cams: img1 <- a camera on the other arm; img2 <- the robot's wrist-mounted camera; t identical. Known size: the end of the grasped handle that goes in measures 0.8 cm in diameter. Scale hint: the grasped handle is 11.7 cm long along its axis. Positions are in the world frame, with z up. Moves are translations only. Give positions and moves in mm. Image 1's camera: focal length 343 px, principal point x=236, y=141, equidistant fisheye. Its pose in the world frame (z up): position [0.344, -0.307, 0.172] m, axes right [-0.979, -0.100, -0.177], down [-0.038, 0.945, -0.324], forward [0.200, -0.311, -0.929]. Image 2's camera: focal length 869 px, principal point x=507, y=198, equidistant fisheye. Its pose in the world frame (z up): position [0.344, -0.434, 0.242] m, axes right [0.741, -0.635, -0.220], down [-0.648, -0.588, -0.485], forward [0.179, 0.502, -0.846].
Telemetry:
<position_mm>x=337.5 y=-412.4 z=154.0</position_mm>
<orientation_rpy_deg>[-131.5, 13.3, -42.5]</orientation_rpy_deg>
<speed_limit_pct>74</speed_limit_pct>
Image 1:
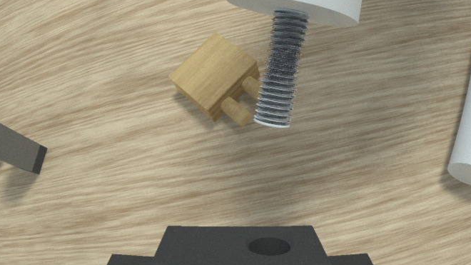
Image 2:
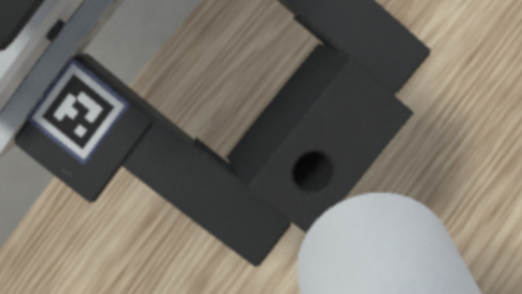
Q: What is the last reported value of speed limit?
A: 74%
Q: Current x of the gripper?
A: 337.5 mm
